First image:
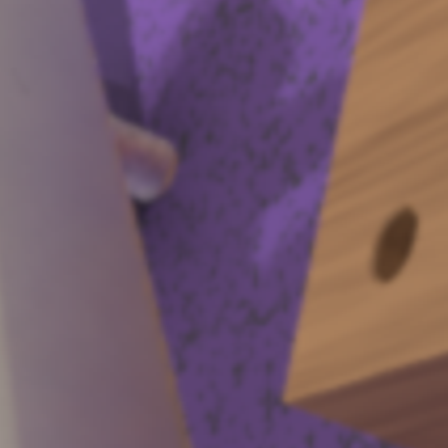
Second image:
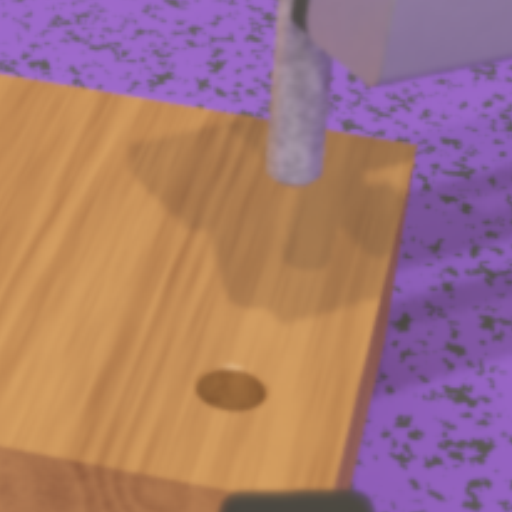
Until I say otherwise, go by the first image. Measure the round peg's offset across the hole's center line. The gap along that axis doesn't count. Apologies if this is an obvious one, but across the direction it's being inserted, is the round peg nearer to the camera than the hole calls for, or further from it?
nearer
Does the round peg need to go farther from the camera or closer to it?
Farther from the camera, by 3.7 mm.
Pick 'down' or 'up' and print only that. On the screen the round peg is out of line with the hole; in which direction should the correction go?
up
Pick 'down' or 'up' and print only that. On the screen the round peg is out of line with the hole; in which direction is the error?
down
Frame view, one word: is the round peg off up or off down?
down
